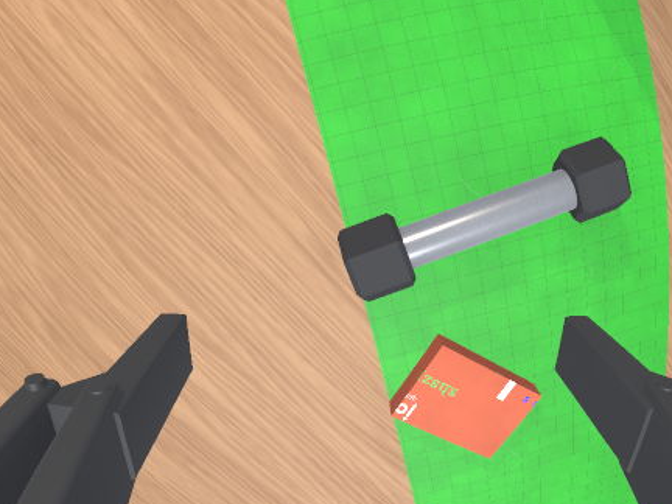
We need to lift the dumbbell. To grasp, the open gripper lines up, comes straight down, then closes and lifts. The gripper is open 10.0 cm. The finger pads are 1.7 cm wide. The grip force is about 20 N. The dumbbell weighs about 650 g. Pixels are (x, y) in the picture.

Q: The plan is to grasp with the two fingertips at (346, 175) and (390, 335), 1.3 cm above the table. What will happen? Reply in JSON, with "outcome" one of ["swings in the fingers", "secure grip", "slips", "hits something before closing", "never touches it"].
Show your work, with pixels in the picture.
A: Way in: clear.
The fingers overlap it by 2.6 cm from their tips.
Width at the pads: 4.6 cm
Once gripped, the pads press on it head-on.
Weight: about 650 g
Center of mass: (488, 217), 7.1 cm horizontally from the middle of where it's gripped
That's more twist than the pads can resist.
Answer: {"outcome": "swings in the fingers"}
